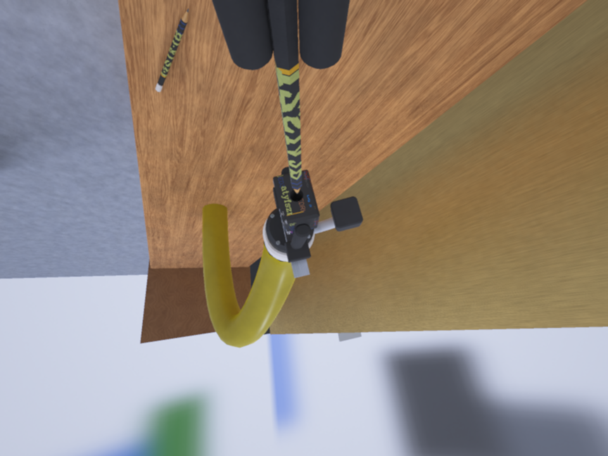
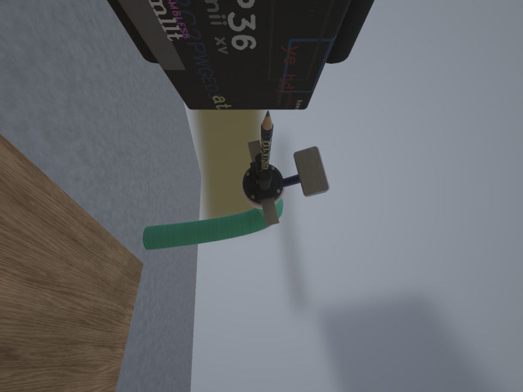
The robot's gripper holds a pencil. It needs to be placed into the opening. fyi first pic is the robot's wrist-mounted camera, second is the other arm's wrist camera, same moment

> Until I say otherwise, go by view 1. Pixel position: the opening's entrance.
[296, 195]
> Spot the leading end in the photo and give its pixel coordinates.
[297, 193]
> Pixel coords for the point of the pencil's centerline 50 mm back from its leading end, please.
[294, 154]
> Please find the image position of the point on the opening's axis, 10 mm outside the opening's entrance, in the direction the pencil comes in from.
[296, 190]
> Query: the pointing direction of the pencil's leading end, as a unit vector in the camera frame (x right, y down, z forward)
[0.00, 0.22, 0.97]
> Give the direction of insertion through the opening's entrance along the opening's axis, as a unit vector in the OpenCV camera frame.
[0.01, 0.22, 0.97]
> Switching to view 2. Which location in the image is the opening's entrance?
[248, 76]
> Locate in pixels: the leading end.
[268, 111]
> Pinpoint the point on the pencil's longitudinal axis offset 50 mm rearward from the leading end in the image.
[265, 147]
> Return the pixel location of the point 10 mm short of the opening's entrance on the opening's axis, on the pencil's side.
[249, 93]
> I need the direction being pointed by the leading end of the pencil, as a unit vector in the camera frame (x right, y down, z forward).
[0.00, -0.12, -0.99]
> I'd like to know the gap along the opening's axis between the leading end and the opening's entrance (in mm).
24.5 mm
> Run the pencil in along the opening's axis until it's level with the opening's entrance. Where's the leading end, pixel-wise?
[270, 75]
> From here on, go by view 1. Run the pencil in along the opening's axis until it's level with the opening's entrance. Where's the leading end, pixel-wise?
[298, 204]
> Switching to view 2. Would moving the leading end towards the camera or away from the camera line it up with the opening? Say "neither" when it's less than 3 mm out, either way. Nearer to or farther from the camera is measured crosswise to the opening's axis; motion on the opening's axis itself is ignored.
neither
